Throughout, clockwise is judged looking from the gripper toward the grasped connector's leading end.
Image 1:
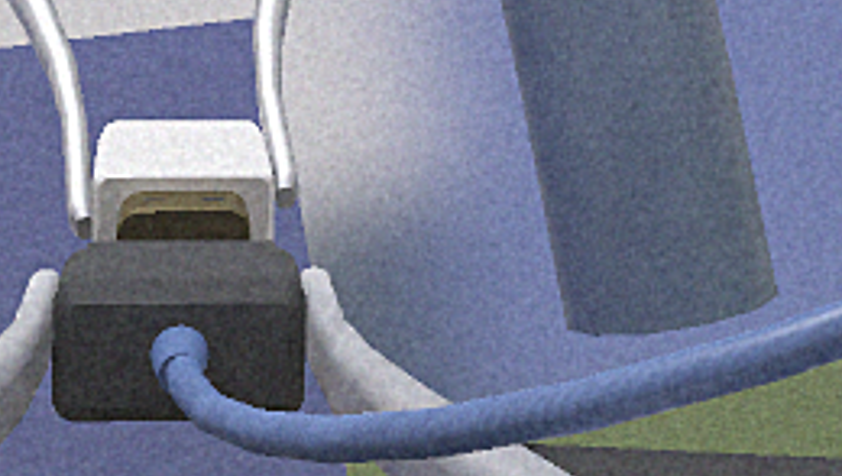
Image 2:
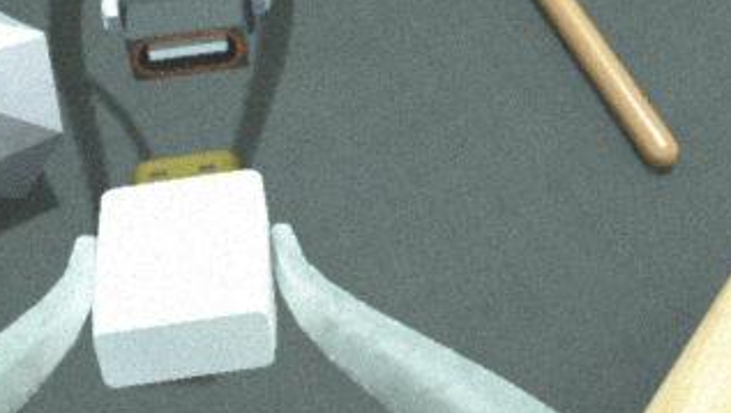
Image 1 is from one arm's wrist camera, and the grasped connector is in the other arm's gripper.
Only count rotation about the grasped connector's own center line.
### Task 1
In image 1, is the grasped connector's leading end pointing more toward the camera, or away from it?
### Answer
toward
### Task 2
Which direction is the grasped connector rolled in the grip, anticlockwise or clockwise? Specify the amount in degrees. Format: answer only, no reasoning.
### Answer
8° anticlockwise
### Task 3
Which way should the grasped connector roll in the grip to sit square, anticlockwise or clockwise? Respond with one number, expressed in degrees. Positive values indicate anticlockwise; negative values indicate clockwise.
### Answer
-8
